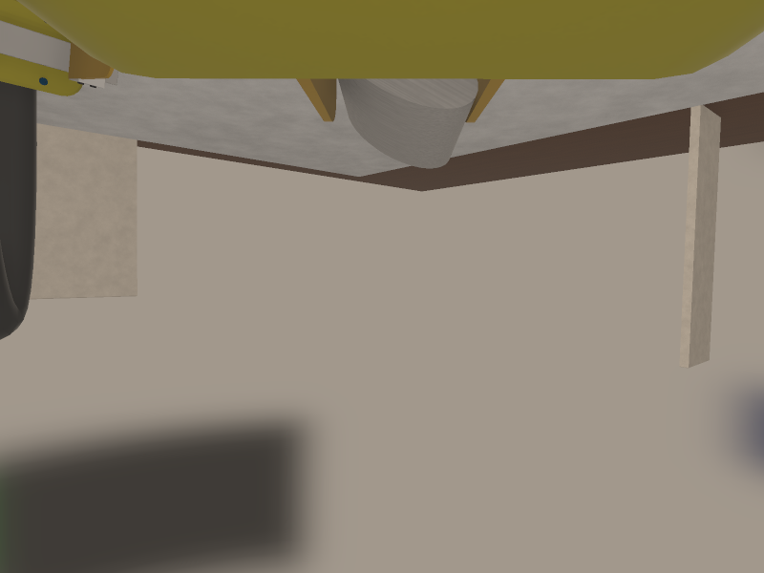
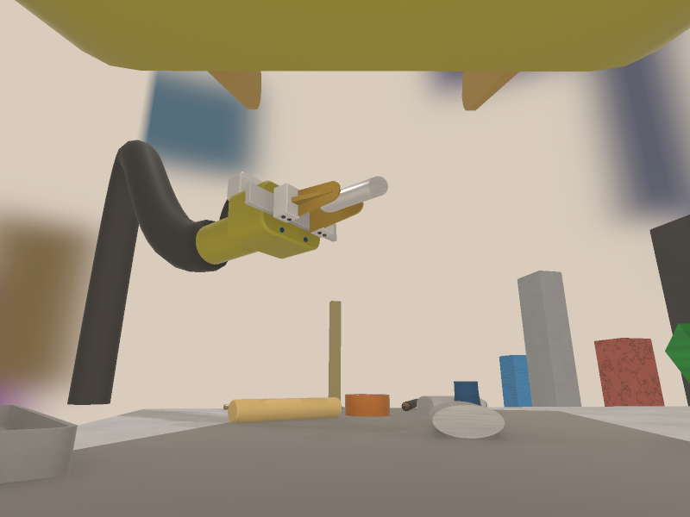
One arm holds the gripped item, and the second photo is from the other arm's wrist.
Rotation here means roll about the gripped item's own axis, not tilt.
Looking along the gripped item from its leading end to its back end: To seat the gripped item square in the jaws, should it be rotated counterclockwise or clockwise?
clockwise
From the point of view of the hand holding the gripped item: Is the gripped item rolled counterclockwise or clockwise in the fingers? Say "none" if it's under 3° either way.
clockwise
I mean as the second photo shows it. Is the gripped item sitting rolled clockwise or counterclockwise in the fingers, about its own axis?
counterclockwise
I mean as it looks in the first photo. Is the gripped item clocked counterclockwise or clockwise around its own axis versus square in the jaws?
clockwise
